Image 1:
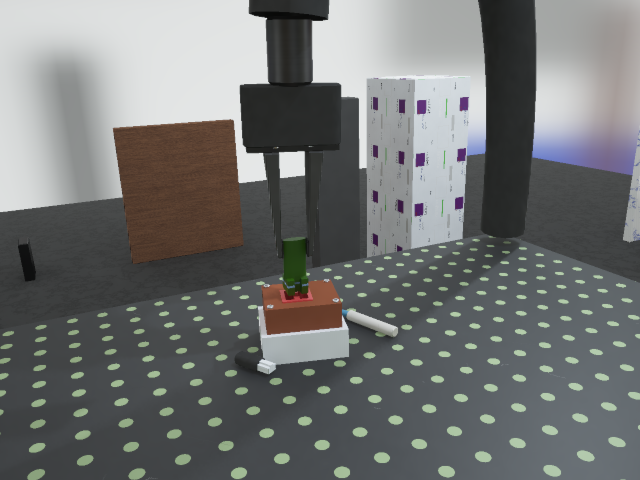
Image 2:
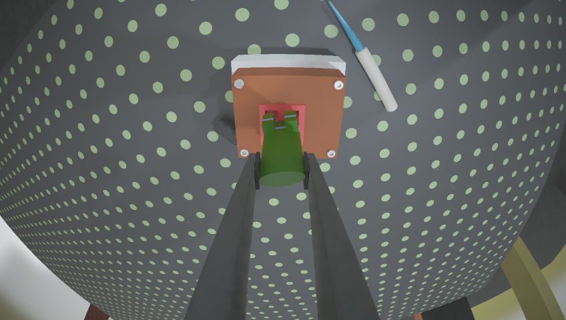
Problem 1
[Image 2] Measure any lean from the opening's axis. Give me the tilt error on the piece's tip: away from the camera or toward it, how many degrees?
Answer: Toward the camera, 2°
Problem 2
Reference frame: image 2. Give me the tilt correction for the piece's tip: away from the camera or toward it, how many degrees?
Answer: Away from the camera, 2°
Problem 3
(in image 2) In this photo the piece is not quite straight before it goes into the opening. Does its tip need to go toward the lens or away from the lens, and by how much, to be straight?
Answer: Away from the lens, 2°
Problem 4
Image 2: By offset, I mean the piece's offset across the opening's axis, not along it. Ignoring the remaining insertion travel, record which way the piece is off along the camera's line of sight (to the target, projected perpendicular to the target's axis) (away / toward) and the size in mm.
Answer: Toward, 2.2 mm
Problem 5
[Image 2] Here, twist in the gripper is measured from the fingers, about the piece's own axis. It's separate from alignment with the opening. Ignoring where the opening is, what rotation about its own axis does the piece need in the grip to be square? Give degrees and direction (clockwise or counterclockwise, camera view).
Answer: 9° clockwise
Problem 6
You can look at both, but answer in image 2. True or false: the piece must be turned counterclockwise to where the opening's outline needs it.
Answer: False
